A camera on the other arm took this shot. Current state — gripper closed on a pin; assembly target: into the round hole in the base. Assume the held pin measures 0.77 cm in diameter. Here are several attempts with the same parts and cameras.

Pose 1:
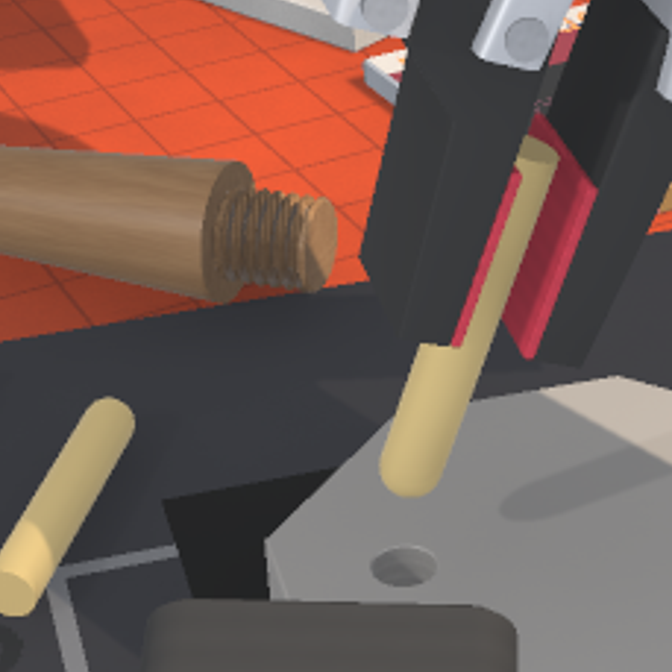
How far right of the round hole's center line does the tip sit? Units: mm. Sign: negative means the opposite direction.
0.1
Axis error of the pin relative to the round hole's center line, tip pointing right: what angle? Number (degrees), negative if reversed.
-19
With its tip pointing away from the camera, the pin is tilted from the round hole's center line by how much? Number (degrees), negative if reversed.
-4
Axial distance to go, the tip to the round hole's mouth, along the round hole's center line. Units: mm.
9.4 mm

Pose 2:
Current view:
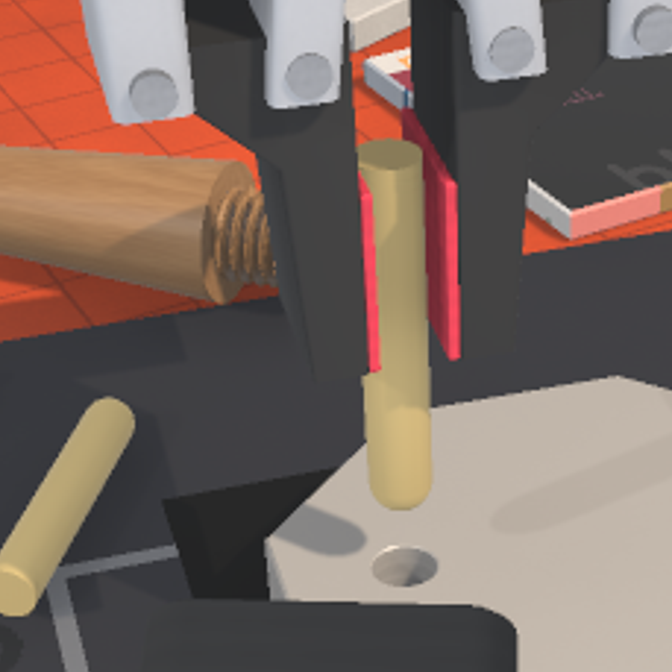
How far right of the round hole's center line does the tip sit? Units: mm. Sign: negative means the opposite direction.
0.0
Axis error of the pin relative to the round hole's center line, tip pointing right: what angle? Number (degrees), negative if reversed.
0
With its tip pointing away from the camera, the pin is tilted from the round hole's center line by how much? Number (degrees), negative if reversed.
0
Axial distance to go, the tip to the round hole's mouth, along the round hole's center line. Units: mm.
9.3 mm

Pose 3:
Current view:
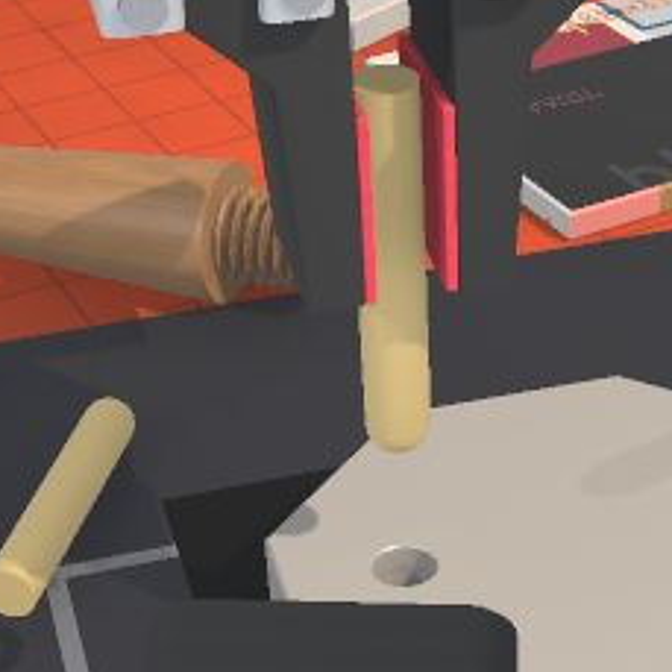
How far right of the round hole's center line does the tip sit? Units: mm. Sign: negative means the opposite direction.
0.0
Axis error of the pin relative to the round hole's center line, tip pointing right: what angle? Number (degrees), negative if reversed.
0
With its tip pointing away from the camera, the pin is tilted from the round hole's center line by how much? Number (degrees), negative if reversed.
0
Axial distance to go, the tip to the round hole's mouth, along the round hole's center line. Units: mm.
17.6 mm

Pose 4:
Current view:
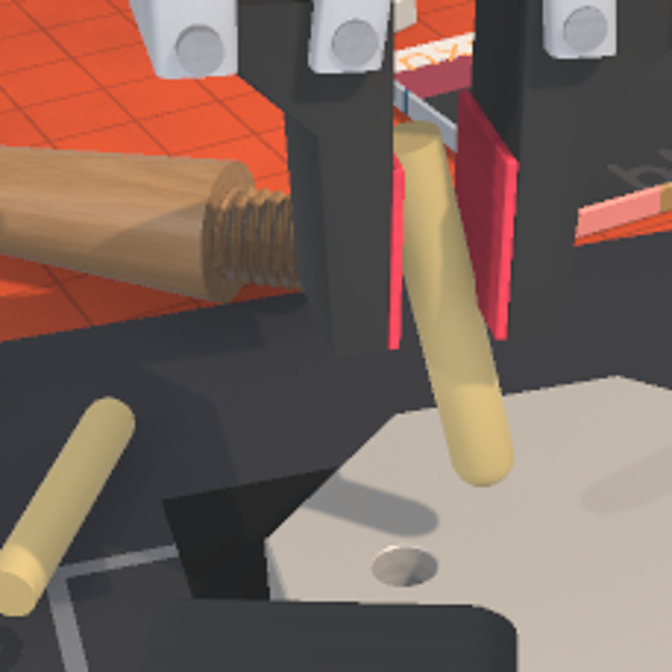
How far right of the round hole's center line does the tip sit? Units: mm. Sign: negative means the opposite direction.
10.6
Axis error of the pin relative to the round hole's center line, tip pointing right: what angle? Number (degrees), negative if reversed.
11
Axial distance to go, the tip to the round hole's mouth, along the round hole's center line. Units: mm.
10.4 mm

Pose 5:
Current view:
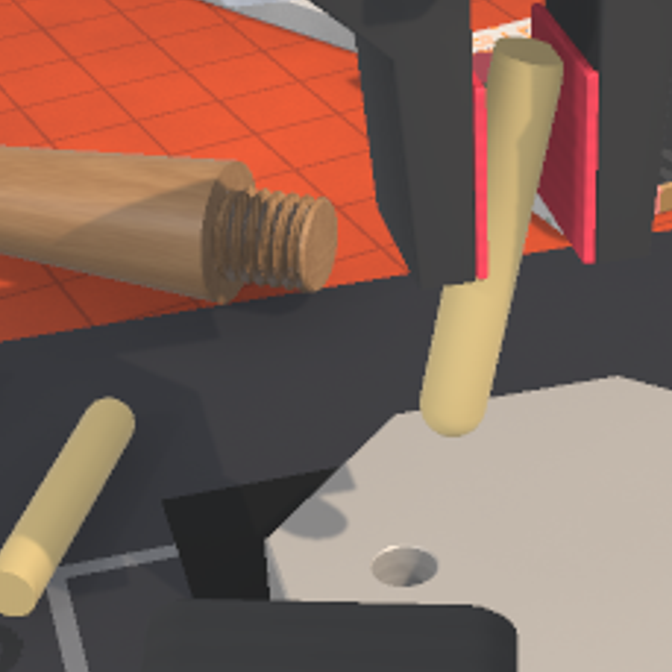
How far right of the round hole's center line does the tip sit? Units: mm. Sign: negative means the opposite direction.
5.6
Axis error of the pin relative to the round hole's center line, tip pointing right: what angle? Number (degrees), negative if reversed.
-12
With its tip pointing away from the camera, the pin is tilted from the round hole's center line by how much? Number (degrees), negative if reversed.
-3
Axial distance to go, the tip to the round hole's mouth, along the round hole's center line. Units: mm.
21.6 mm

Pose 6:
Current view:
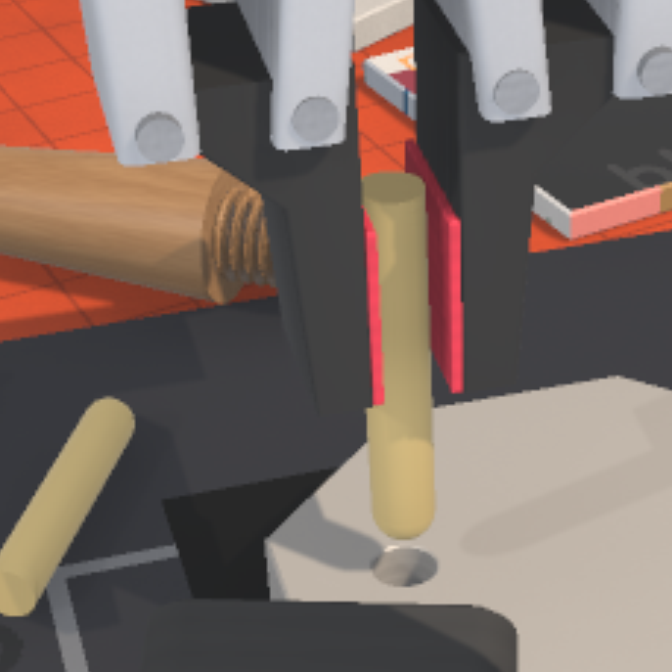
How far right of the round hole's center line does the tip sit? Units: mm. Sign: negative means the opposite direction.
0.2
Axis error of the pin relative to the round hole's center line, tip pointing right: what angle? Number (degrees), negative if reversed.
0
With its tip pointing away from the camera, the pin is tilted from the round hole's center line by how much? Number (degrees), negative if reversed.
0
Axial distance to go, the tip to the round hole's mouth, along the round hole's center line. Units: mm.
6.2 mm

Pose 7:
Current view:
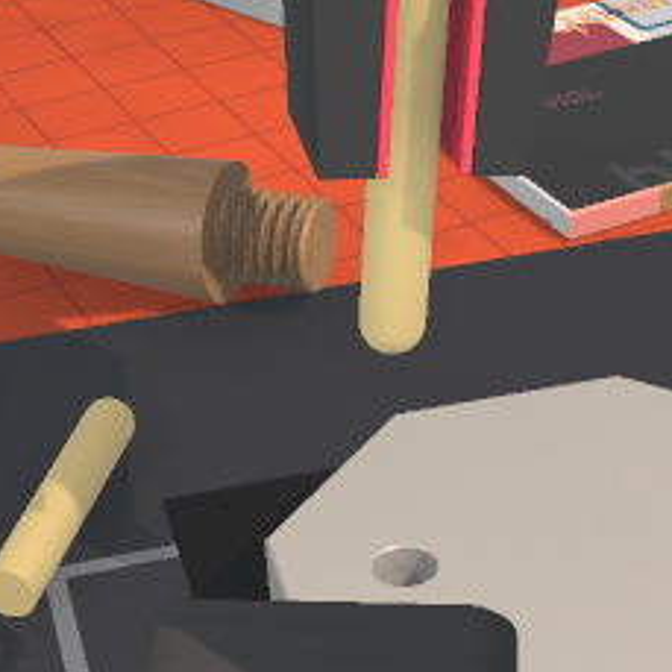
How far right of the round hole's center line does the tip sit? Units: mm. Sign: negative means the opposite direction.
-0.5
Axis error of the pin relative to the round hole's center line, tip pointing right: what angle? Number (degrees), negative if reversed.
-6
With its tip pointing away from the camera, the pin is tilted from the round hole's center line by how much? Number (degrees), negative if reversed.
-4
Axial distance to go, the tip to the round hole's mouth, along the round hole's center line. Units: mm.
28.9 mm

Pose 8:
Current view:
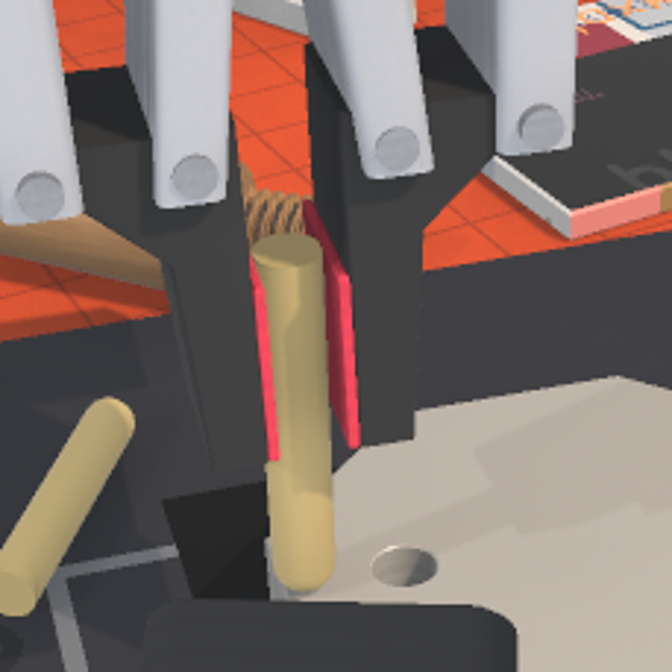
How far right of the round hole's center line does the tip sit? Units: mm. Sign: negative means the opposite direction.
-12.2
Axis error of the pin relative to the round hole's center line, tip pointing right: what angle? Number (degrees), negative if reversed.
-1
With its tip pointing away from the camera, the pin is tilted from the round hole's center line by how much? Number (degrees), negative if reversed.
0
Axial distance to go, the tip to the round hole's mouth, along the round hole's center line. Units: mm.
0.2 mm
